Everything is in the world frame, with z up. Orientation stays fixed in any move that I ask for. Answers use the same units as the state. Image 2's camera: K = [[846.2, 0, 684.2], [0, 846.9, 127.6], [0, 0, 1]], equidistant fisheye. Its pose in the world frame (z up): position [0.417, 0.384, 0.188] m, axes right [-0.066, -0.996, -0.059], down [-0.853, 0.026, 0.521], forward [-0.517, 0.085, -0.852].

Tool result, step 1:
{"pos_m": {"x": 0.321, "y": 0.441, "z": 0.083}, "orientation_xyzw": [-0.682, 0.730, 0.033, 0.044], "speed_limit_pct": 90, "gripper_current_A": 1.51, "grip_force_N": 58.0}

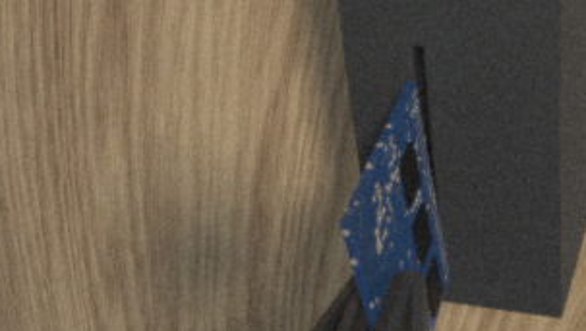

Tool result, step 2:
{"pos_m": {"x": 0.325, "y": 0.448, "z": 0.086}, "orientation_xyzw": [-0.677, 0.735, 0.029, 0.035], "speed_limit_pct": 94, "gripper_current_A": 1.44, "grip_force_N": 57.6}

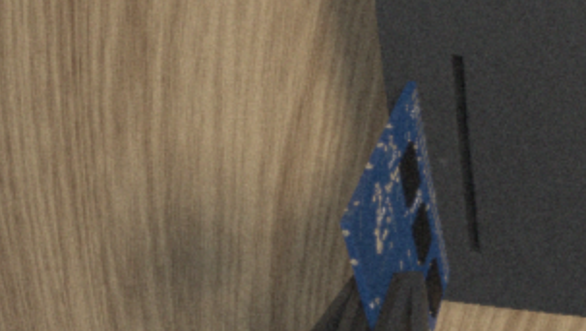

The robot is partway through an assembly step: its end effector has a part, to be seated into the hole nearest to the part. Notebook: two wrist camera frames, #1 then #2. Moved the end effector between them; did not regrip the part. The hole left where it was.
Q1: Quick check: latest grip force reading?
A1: 57.6 N
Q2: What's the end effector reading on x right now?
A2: 0.325
